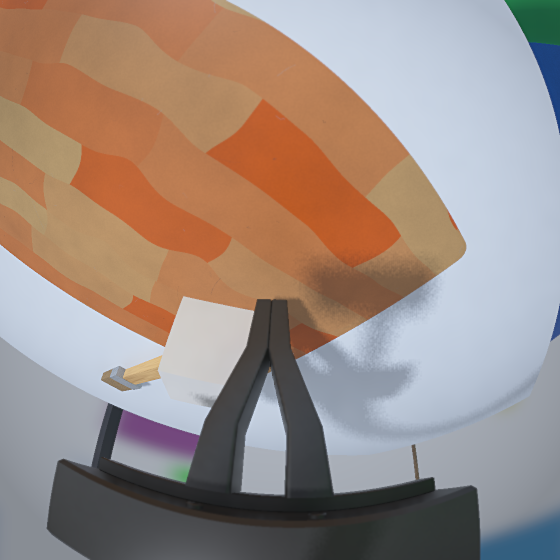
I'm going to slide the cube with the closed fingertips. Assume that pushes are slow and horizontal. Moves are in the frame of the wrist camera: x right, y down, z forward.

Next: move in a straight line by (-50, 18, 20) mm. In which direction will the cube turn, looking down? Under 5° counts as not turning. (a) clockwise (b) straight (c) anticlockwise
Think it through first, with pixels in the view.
The push goes from (272, 312) to (192, 336).
In the view, it goes mostly left.
The center of mass is at (213, 359). Projected to the push's height, it's at (215, 349).
The push's line passes above the center of mass.
Pushing left, above the center of mass, turns it counterclockwise.
Answer: c

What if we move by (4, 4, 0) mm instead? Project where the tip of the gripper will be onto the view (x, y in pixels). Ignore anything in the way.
(280, 319)
